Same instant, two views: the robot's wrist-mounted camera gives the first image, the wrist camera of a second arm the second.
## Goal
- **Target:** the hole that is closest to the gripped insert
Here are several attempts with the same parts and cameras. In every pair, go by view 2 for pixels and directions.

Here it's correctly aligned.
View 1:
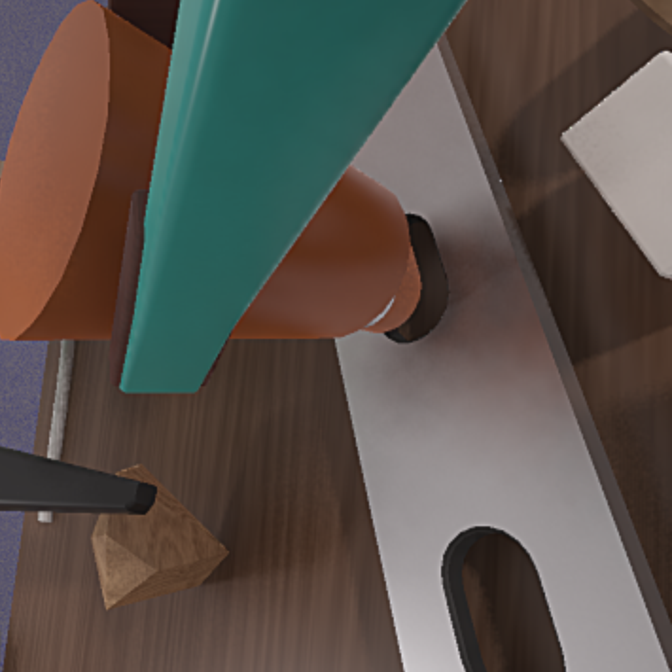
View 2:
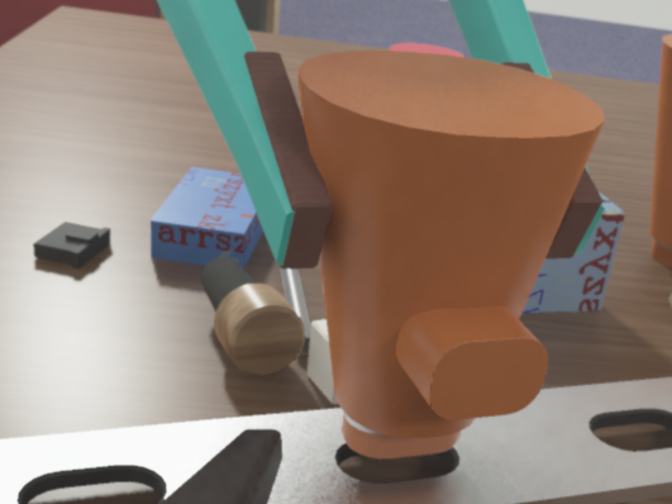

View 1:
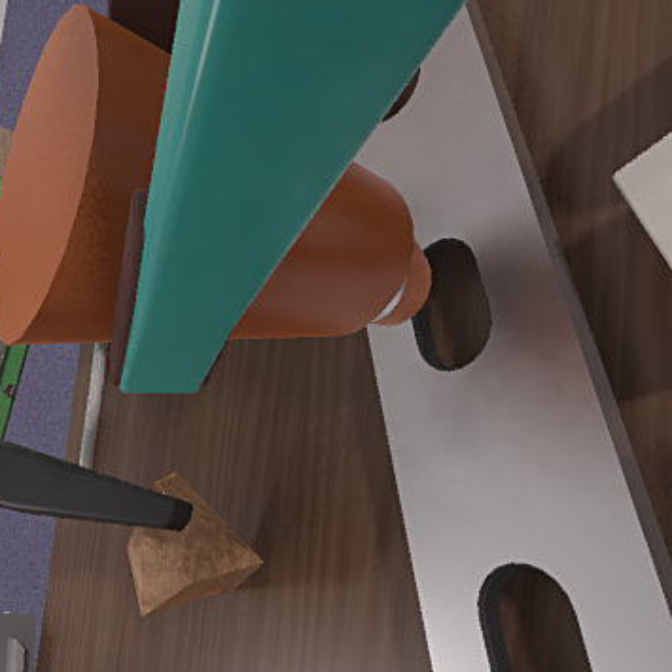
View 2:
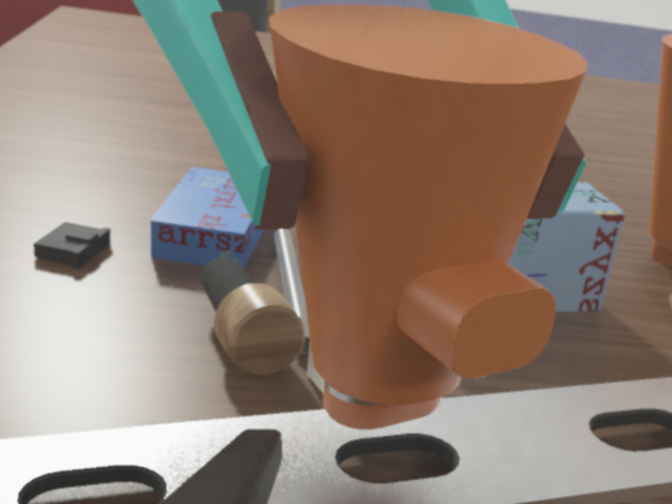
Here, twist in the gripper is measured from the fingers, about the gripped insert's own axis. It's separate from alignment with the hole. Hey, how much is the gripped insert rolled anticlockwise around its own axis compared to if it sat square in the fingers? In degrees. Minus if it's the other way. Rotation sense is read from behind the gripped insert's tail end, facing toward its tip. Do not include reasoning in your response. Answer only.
+10.4
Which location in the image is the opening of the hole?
[398, 457]
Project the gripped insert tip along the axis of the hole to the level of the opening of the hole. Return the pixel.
[375, 458]

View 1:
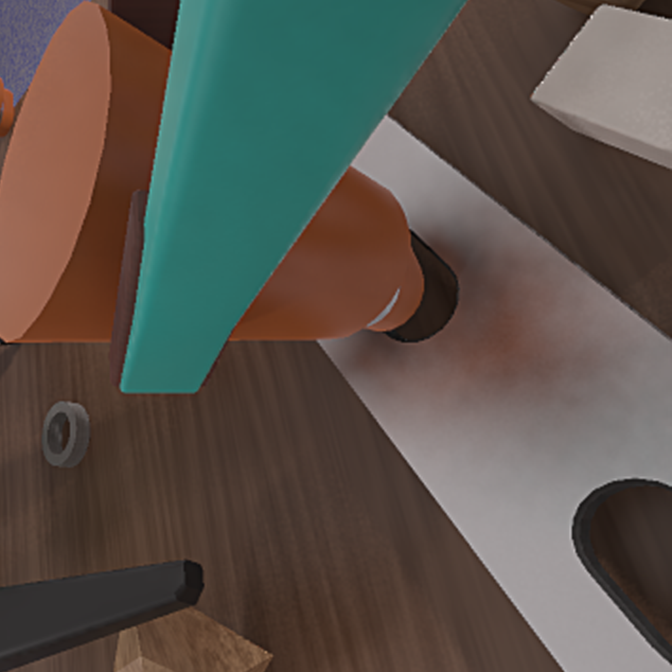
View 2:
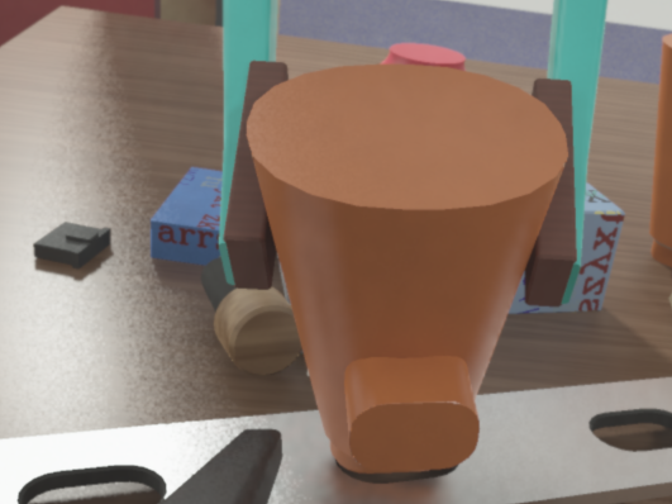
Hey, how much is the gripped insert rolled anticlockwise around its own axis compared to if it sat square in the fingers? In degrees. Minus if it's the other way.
+7.5
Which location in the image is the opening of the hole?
[398, 457]
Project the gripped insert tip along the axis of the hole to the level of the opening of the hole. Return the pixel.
[389, 458]

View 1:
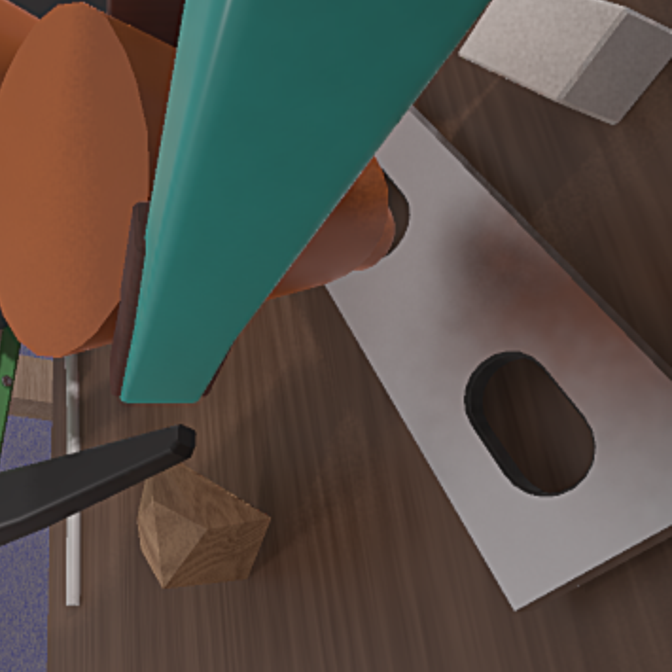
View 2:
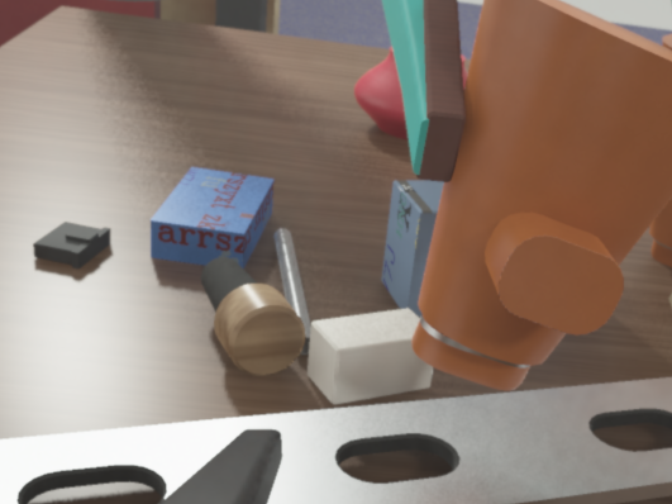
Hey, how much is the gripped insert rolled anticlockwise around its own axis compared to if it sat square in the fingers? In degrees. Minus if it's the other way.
+0.5
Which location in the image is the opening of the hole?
[398, 457]
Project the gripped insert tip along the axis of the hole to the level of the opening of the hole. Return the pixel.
[452, 434]
